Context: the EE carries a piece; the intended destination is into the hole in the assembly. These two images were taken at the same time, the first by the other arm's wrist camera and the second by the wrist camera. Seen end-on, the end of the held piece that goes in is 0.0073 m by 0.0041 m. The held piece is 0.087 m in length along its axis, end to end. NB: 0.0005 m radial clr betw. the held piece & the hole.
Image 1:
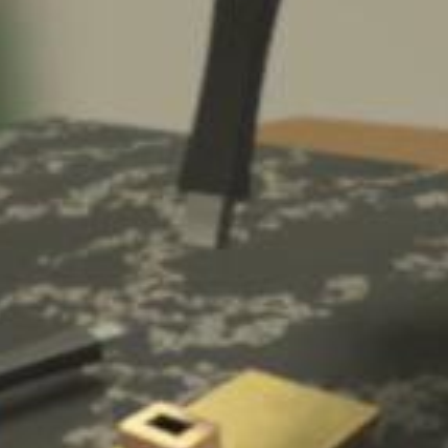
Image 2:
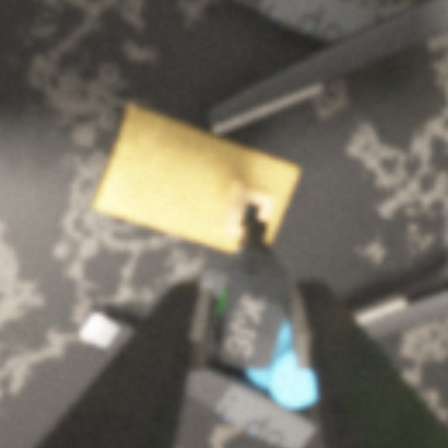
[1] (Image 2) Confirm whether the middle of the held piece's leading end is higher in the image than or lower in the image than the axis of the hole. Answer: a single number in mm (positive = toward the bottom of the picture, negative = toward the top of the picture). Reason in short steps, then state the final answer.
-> Leading end at [251, 233], hole at [250, 216]
Gap along the axis ≈ 30.3 mm
Pushed straight in, it lands at [219, 203]
Its miss has a component of 15.3 px toward the top of the picture
Scale that way ≈ 3.22 px/mm
Offset = 15.3 / 3.22 = 4.8 mm
Answer: -4.8
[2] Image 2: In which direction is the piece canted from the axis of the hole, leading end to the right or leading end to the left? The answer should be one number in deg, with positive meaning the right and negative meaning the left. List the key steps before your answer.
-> Leading end at [251, 233]
50 mm back along its center line: [251, 277]
If it were straight, that would be at [329, 305]
The difference has a component of 73.0 px to the left
At about 4.65 px/mm, that's 73.0 / 4.65 = 15.7 mm
Its rear end leans asin(15.7 / 50) = 18° that way, so its leading end points to the right
Answer: 18
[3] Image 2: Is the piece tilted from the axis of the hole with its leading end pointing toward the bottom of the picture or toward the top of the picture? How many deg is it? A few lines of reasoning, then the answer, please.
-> Leading end at [251, 233]
50 mm back along its center line: [251, 277]
If it were straight, that would be at [329, 305]
The difference has a component of 31.3 px toward the top of the picture
At about 4.67 px/mm, that's 31.3 / 4.67 = 6.7 mm
Its rear end leans asin(6.7 / 50) = 8° that way, so its leading end points toward the bottom of the picture
Answer: down, 8°
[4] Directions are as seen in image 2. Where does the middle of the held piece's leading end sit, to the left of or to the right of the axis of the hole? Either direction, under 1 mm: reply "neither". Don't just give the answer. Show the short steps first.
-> Leading end at [251, 233], hole at [250, 216]
Gap along the axis ≈ 30.3 mm
Pushed straight in, it lands at [219, 203]
Its miss has a component of 31.5 px to the left
Scale that way ≈ 3.19 px/mm
Offset = 31.5 / 3.19 = 9.9 mm
Answer: left
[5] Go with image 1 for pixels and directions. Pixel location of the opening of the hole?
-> [169, 424]
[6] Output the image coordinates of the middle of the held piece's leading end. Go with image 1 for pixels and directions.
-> [203, 245]
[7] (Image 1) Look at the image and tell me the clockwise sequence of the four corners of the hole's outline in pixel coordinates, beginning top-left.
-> [142, 423], [161, 412], [196, 425], [177, 437]
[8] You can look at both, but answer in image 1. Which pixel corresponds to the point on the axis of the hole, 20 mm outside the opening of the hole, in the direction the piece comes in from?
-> [162, 320]
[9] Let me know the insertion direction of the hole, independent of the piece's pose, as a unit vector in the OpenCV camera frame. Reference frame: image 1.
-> [0.08, 0.91, 0.40]
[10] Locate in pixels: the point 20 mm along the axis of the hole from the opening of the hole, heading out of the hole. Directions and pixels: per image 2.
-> [273, 235]
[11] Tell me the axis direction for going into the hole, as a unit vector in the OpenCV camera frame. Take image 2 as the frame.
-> [-0.32, -0.23, 0.92]
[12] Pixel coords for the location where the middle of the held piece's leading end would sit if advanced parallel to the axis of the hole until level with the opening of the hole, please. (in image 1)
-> [209, 402]
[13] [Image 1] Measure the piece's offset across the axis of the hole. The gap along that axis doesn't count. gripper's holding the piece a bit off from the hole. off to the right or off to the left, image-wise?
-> to the right
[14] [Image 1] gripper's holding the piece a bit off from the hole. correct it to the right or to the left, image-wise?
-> to the left
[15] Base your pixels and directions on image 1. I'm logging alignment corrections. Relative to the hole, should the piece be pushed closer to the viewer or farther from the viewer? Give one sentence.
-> It should be pushed closer to the viewer.
